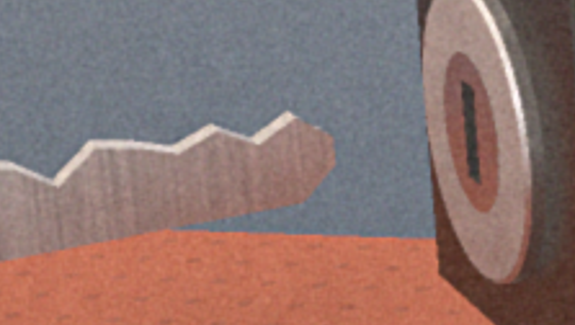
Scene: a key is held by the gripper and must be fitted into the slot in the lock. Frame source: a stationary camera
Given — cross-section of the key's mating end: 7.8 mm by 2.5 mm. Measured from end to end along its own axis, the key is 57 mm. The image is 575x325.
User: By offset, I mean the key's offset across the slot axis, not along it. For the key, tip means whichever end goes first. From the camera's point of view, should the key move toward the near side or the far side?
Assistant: Toward the near side.
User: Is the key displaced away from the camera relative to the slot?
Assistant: Yes
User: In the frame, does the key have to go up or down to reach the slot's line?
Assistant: It has to go down in the frame.
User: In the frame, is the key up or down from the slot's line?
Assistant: It's up from the line in the frame.
